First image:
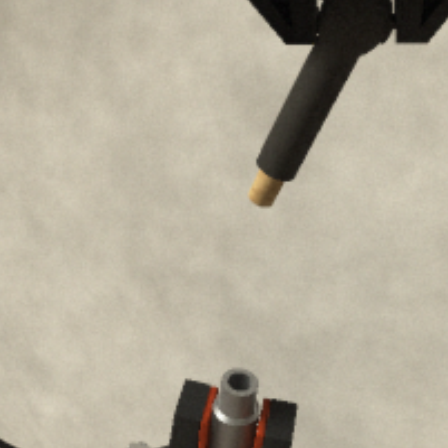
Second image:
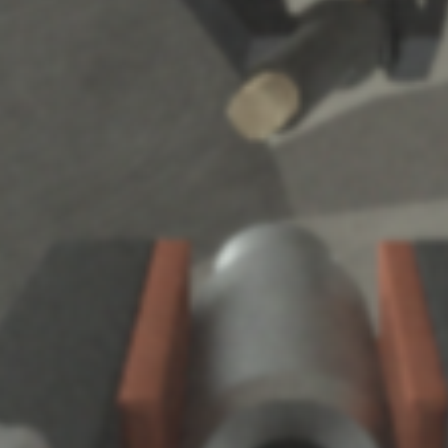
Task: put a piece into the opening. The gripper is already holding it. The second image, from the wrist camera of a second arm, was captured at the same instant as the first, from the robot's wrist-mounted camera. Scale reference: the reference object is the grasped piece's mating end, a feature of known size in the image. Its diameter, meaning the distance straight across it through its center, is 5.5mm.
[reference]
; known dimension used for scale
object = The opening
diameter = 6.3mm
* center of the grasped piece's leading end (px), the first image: [260, 199]
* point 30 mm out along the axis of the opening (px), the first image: [252, 291]
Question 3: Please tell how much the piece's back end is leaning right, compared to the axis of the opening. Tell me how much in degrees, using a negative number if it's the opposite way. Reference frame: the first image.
+15
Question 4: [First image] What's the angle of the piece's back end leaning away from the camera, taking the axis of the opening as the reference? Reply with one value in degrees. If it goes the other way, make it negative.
-1
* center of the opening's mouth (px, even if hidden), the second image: [278, 284]
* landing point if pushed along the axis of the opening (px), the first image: [234, 381]
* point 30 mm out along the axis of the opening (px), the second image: [271, 177]
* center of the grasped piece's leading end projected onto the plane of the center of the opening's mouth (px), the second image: [260, 279]
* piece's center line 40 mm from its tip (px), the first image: [349, 27]
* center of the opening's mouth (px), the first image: [239, 381]
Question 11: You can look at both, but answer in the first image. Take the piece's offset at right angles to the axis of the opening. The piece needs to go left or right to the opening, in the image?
Right
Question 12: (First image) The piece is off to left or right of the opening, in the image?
Left
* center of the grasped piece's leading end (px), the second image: [255, 113]
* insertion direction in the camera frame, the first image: [-0.22, 0.79, 0.58]
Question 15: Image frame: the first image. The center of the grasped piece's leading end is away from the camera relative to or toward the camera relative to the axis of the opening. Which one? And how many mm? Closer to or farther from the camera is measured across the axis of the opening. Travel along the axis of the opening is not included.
0 mm
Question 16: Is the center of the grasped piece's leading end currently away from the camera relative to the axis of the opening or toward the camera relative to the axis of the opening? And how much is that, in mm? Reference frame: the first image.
0 mm
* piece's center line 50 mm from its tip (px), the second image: [349, 32]
